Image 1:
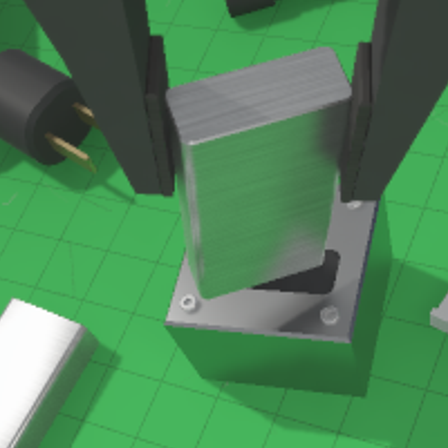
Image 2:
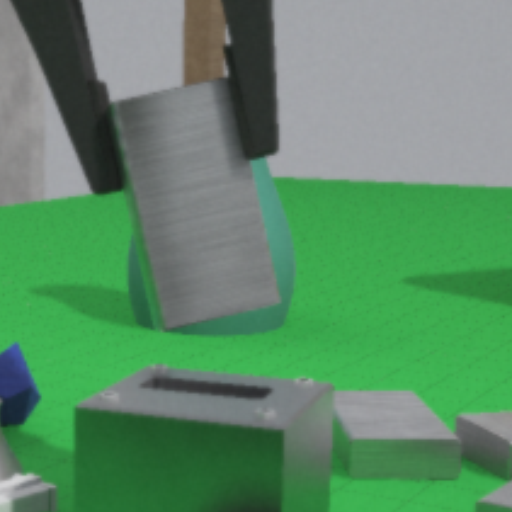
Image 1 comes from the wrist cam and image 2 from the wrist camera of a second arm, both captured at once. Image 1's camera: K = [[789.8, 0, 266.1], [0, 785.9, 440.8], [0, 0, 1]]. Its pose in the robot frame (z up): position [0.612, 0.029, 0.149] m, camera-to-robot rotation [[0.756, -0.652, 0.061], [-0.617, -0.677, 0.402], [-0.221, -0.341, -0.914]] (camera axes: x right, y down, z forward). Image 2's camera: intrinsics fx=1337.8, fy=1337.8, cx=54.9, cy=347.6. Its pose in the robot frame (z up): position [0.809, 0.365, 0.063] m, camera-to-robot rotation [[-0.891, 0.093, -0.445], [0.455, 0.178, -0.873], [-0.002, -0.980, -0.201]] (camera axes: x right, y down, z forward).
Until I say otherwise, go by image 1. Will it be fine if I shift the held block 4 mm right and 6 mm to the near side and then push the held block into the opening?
Not yet. That move goes the wrong way. Swing the held block's top 12° left and 8° to the far side, pivoting on its leading end. Twist it 32° clockwise, as seen from its top. Shift the held block 4 mm right and 6 mm to the far side. Then push it straight in.
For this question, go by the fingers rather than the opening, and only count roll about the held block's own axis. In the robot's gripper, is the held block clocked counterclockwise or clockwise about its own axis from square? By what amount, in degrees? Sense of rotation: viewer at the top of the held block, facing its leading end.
21° counterclockwise
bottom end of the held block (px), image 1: (256,261)
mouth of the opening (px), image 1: (276,268)
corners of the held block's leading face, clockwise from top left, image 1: (186,258), (308,222), (325,264), (201,302)
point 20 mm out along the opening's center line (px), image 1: (256,216)
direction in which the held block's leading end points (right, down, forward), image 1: [-0.02, 0.28, 0.96]
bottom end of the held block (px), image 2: (217,316)
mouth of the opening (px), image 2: (206,387)
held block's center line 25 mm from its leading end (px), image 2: (192,205)
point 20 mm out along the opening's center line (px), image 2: (208,297)
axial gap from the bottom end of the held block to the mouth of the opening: 15 mm
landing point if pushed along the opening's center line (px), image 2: (215,380)
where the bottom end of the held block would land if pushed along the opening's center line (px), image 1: (270,296)
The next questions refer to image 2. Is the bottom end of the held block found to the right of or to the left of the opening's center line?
right
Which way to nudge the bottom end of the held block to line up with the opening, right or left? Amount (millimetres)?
2 mm left
